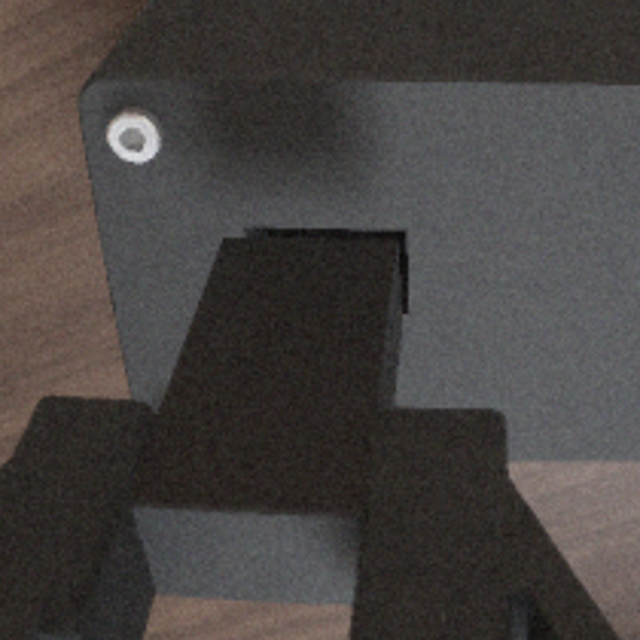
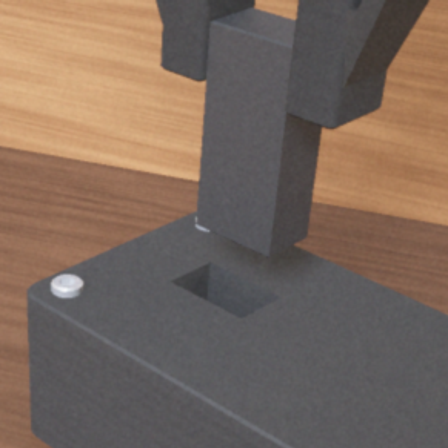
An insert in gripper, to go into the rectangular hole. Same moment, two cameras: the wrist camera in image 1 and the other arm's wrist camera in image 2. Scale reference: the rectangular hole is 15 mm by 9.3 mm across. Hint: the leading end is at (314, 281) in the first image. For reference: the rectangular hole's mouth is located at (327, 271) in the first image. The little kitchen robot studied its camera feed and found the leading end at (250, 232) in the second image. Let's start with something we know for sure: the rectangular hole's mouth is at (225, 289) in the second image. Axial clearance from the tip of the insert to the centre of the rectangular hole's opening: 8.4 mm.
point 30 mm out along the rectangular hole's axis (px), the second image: (242, 103)
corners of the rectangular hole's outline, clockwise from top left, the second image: (170, 281), (210, 262), (281, 297), (241, 318)
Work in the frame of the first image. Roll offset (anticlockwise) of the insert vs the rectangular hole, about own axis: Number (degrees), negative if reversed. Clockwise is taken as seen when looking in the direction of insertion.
1
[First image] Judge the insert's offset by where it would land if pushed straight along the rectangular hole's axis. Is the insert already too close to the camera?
Yes
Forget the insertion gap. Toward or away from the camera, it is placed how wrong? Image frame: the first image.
Too much toward the camera
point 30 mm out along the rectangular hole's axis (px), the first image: (279, 501)
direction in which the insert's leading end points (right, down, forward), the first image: [0.00, -0.46, 0.89]
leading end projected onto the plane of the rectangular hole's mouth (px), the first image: (326, 229)
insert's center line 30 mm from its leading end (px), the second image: (271, 36)
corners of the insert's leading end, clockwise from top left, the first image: (224, 235), (398, 237), (402, 325), (236, 322)
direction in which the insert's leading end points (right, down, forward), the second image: [0.00, 0.78, 0.63]
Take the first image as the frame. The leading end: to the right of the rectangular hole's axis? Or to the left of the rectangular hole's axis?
left
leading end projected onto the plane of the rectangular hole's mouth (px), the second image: (245, 280)
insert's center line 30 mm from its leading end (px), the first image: (255, 543)
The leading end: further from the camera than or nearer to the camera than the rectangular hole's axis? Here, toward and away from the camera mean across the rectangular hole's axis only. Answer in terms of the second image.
further
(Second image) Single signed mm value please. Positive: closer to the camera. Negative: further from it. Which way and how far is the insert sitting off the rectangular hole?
-3.4
